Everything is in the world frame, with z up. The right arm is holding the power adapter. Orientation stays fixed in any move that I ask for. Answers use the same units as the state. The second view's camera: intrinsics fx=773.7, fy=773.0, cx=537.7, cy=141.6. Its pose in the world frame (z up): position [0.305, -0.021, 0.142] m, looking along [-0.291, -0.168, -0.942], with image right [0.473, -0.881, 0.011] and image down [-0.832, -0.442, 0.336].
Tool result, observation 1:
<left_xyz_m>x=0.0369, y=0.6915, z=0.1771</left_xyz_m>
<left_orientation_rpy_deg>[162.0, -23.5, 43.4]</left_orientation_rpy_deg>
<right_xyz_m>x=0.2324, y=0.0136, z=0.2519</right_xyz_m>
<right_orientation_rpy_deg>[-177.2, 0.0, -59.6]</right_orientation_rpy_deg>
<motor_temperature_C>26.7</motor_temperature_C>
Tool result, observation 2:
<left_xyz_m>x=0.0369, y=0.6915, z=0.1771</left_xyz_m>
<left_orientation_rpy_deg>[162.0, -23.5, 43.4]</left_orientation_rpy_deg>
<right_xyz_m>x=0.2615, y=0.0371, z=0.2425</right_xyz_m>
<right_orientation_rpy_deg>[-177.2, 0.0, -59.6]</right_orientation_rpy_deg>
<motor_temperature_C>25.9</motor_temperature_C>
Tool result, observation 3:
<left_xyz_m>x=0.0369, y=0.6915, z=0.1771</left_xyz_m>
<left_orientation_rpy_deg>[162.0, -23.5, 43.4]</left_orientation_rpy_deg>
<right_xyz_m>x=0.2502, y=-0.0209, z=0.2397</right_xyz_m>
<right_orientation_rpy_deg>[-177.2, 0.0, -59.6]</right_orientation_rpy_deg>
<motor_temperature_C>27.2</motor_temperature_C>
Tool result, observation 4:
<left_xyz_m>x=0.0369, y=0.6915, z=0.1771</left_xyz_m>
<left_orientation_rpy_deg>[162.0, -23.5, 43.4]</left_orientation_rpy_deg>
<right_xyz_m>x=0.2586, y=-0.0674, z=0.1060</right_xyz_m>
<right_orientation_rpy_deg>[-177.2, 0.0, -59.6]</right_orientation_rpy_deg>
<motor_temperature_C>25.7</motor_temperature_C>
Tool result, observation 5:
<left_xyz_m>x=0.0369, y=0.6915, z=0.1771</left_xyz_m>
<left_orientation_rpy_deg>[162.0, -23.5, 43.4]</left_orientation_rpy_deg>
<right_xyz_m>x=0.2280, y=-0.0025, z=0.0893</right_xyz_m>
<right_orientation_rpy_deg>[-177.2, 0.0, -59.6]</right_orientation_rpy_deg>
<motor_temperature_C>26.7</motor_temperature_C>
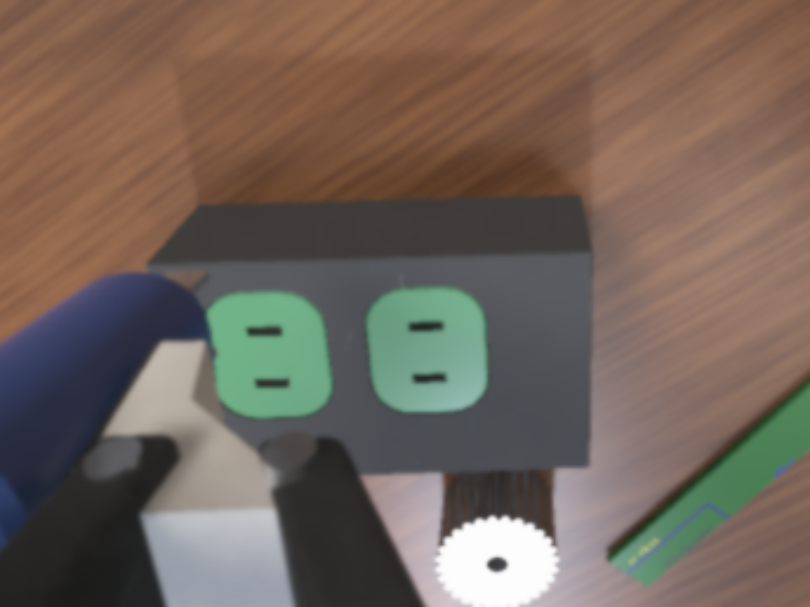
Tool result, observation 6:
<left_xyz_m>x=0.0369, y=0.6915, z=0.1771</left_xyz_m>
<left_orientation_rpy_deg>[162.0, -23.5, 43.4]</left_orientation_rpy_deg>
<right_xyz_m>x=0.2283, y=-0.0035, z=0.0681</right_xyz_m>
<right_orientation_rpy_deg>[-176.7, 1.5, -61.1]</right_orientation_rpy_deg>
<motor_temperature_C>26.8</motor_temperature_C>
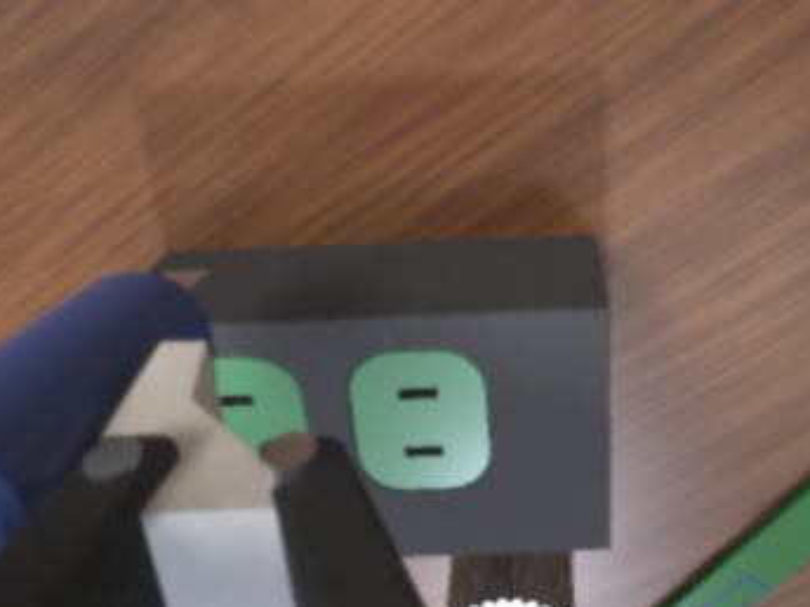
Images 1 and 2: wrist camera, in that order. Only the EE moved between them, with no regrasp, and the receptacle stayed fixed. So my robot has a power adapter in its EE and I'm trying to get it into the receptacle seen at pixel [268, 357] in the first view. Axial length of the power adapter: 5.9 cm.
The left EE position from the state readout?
x=0.0369, y=0.6915, z=0.1771
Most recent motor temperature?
26.8 C
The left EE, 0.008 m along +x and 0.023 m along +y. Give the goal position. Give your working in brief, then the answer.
Now at x=0.0369, y=0.6915, z=0.1771
Move by x=0.0080, y=0.0230, z=0.0000
x: 0.0369 + 0.0080 = 0.0449
y: 0.6915 + 0.0230 = 0.7145
z: 0.1771 + 0.0000 = 0.1771
Answer: x=0.0449, y=0.7145, z=0.1771
